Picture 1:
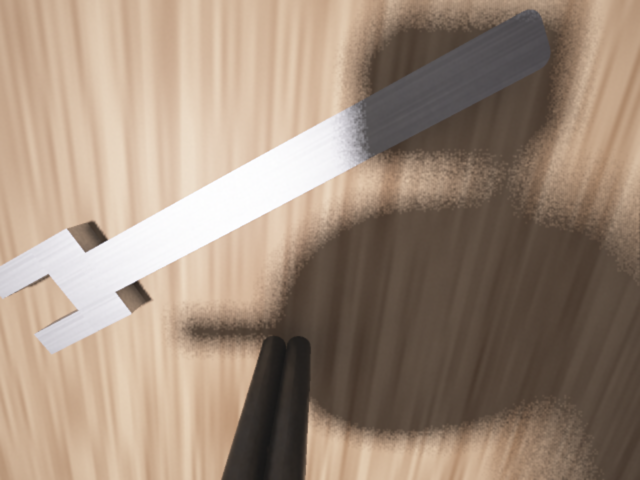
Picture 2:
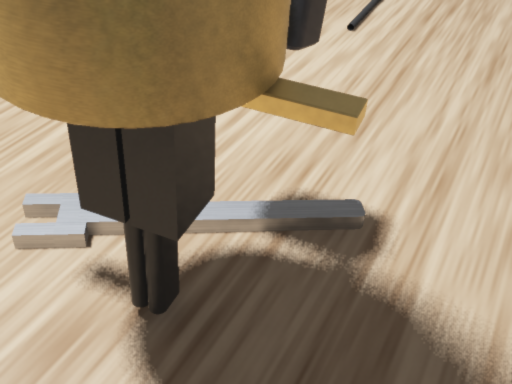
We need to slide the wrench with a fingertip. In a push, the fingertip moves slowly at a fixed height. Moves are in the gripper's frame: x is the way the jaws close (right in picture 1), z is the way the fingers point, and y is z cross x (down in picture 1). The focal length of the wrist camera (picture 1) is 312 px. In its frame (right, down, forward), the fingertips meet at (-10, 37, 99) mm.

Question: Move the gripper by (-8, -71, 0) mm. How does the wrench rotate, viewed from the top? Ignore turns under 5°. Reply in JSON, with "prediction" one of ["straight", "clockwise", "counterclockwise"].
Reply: {"prediction": "counterclockwise"}
